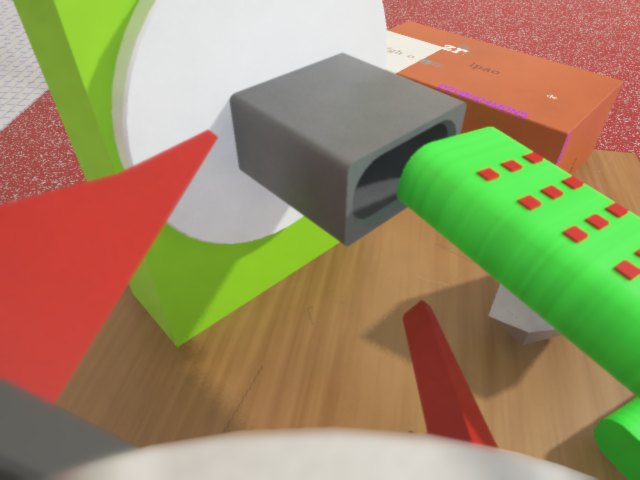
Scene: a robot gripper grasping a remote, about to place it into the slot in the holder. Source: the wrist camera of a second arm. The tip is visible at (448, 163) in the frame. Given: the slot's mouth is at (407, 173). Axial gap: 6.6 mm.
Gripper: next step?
Swing the remote's rear end 8° toward the top of the picture, pivoting on its tip. Twist it 9° anticlockwise, as seen from its rear end. Shift the remote 8 mm toward the bottom of the picture and 6 mm nearer to the camera. Then slide it straight in.
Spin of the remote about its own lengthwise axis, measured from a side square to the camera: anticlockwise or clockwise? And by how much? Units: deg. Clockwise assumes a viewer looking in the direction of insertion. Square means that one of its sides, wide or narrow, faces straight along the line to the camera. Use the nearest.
Anticlockwise, 31°
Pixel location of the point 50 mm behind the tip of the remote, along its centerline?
(608, 277)
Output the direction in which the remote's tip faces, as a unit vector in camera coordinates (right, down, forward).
[-0.60, -0.61, 0.52]
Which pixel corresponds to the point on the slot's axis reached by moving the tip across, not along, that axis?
(425, 183)
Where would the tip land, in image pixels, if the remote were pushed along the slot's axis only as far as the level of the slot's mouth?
(429, 153)
